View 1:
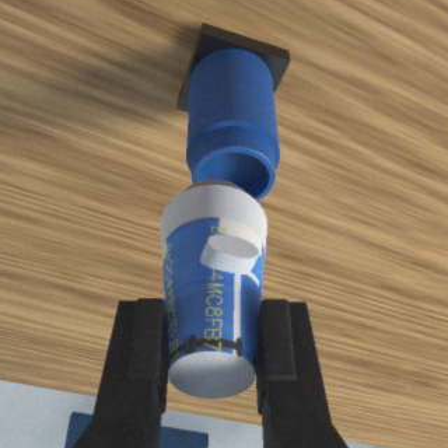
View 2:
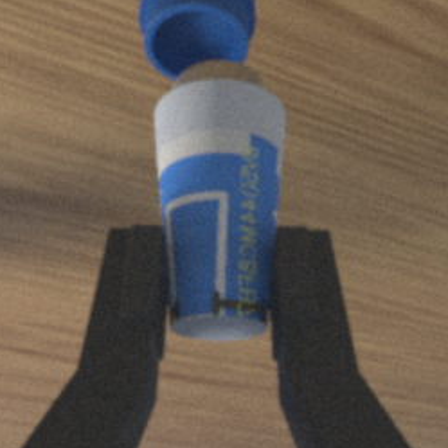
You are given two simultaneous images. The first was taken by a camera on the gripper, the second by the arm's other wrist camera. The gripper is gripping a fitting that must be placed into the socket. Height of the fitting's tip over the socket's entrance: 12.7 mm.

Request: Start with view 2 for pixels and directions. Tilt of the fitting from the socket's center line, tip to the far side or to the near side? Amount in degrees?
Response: 8° to the near side
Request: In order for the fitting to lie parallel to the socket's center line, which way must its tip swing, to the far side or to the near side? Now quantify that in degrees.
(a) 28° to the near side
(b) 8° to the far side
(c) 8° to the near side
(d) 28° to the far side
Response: b
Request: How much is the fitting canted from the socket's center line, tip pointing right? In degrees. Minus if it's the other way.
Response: 0
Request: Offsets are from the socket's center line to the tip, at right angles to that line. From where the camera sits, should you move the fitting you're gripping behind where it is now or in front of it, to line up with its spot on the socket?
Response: In front
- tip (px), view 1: [214, 207]
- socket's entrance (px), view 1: [233, 179]
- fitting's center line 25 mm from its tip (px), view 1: [213, 271]
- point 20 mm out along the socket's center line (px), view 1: [234, 230]
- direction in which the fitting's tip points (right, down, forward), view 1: [0.01, -0.70, 0.72]
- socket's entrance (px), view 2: [196, 47]
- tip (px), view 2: [219, 88]
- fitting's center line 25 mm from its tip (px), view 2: [219, 184]
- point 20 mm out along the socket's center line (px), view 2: [193, 107]
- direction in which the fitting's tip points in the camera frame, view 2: [0.00, -0.87, 0.49]
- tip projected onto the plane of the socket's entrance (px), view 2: [220, 51]
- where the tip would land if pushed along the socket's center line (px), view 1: [214, 176]
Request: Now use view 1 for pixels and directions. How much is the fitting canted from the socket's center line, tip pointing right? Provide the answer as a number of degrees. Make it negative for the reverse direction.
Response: 0
